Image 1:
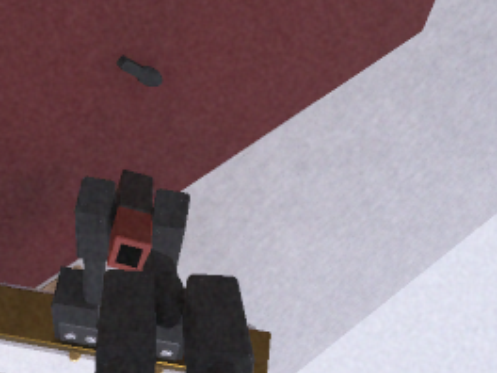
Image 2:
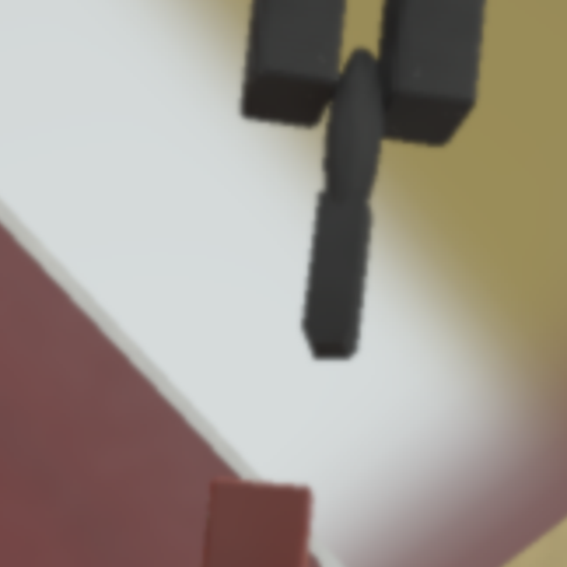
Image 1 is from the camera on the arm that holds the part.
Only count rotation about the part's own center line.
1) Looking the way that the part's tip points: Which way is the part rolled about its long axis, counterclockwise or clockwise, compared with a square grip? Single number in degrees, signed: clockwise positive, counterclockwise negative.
23
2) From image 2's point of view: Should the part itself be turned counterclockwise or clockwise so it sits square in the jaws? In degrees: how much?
clockwise, 23°
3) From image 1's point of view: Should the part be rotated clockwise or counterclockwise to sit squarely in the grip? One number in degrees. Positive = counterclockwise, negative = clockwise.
23
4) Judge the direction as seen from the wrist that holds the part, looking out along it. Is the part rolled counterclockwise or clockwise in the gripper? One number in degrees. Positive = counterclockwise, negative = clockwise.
-23
